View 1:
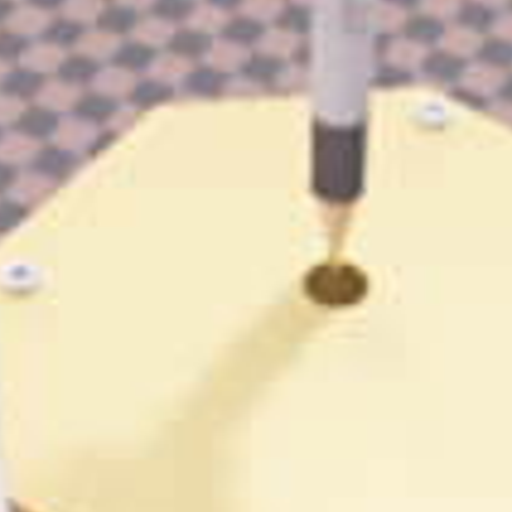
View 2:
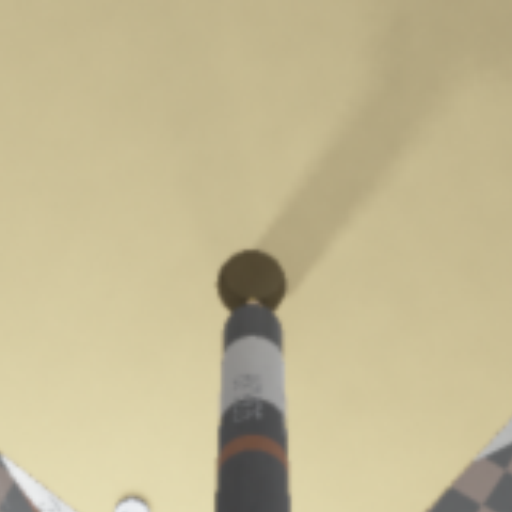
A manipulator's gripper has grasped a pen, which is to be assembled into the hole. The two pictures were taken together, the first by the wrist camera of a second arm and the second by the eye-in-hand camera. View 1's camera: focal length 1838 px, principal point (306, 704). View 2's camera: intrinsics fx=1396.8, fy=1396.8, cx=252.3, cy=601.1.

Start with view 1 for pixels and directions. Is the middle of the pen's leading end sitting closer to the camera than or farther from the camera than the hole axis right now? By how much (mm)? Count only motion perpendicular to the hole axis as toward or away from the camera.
2 mm farther
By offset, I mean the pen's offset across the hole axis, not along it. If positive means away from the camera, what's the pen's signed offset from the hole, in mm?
+2 mm
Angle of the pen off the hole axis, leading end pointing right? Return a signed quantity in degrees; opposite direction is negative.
3.2
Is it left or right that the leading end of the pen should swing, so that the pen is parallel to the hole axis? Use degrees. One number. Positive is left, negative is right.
3.2
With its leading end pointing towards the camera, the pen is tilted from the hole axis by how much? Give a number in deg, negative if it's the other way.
11.5
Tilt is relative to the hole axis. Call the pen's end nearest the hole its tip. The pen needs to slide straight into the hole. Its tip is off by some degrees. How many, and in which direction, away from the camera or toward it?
11.5 degrees, toward the camera.
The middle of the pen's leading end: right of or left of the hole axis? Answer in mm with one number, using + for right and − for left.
-1
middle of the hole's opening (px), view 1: (336, 283)
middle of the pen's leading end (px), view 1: (334, 266)
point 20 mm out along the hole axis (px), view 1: (347, 186)
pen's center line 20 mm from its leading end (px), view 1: (338, 151)
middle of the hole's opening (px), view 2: (251, 285)
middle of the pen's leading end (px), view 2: (252, 301)
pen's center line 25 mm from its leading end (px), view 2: (252, 361)
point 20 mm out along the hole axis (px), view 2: (248, 303)
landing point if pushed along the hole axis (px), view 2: (252, 299)
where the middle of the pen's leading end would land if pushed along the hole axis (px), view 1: (333, 273)
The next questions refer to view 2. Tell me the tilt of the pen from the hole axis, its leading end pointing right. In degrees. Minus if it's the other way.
-1.2
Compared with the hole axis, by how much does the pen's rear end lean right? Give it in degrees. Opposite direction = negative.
1.2
